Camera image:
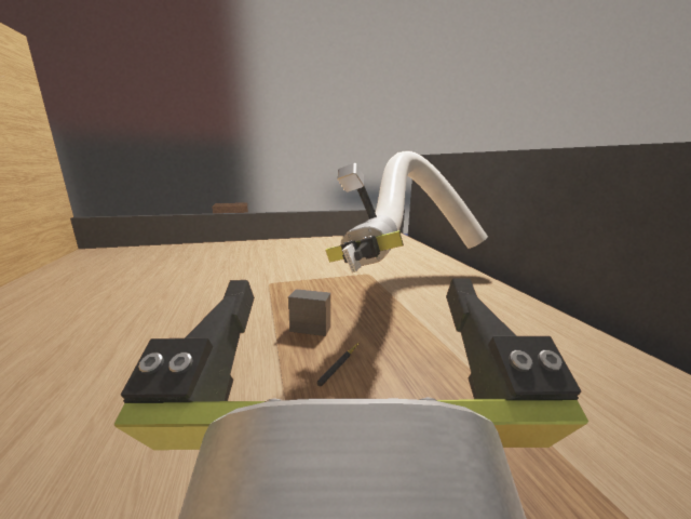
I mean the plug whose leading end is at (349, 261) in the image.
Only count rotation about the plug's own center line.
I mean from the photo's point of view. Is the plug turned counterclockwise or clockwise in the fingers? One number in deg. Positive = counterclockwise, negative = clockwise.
5
